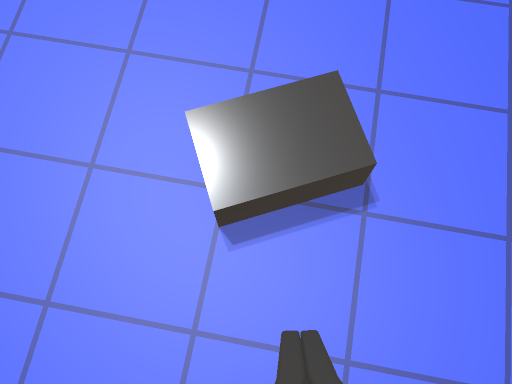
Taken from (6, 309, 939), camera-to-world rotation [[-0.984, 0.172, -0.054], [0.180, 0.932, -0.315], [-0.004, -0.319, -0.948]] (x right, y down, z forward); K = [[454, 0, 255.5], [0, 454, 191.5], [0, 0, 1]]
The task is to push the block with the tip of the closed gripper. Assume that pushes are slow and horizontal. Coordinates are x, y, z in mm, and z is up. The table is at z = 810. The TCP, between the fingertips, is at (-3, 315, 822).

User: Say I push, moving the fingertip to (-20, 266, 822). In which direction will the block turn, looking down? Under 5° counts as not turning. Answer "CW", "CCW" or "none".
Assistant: CCW

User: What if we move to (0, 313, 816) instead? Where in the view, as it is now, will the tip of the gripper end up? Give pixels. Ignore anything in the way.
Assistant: (285, 353)

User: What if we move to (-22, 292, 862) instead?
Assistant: (400, 213)
